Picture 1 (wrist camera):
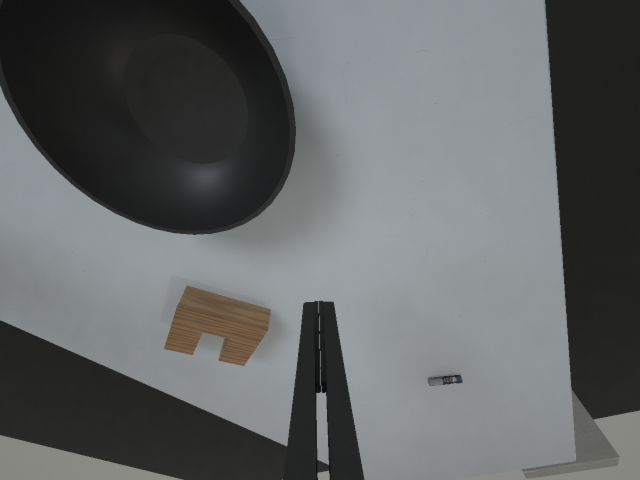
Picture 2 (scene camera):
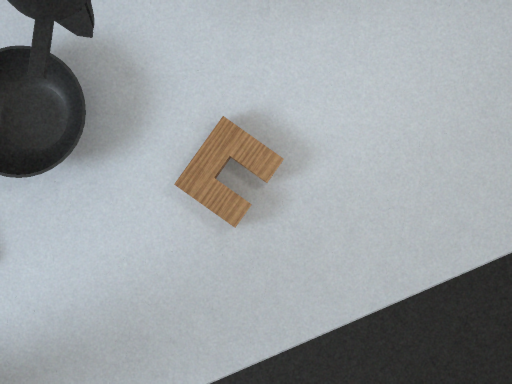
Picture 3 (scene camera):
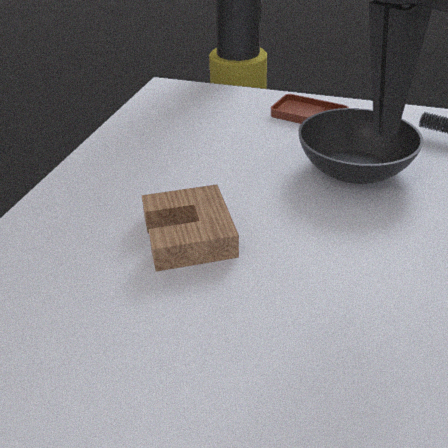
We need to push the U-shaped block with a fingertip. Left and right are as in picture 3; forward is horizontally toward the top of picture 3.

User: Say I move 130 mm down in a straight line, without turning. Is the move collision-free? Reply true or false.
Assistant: false
